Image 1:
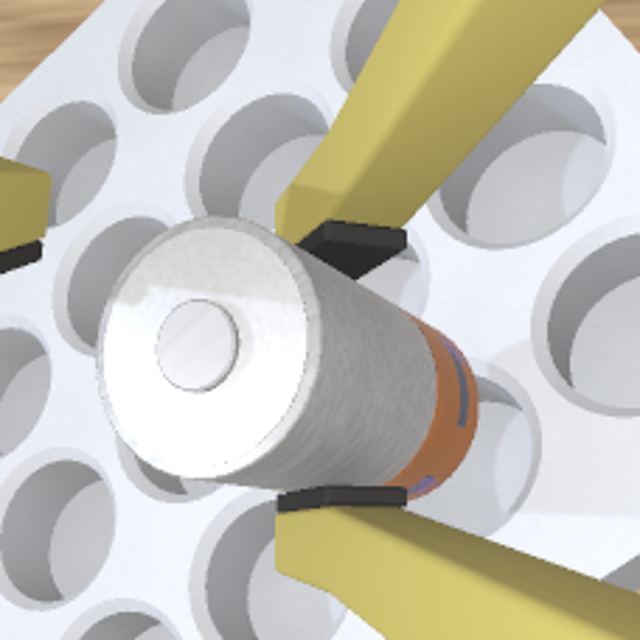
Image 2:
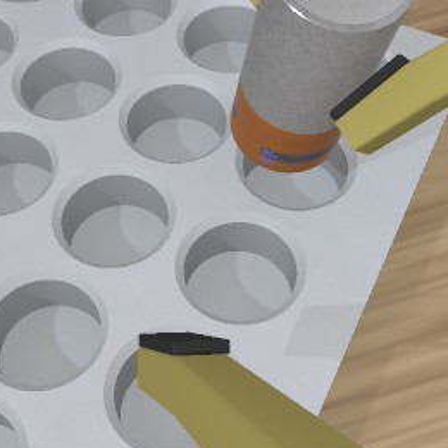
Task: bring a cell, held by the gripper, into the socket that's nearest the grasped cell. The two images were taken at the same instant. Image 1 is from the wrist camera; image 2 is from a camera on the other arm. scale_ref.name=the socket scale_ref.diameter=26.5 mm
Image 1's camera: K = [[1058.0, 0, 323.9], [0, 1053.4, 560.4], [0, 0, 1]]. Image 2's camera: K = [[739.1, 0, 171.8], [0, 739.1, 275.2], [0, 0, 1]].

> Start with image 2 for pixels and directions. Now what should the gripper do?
Swing the cell's rear end 8.0° left and 7.2° away from the camera, pivoting on its tip. Move the cell 4.1 mm right. Then slide it straight in.
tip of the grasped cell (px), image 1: [390, 412]
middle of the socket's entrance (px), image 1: [441, 453]
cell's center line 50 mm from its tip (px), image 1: [200, 347]
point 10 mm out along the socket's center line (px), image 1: [416, 433]
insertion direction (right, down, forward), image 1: [0.45, 0.18, 0.88]
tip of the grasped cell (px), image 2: [284, 125]
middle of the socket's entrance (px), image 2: [296, 160]
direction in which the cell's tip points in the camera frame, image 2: [-0.07, 0.35, 0.94]
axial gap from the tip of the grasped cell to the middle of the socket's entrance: 12.6 mm
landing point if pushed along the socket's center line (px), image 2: [279, 158]
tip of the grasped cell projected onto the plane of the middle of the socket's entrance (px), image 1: [423, 437]
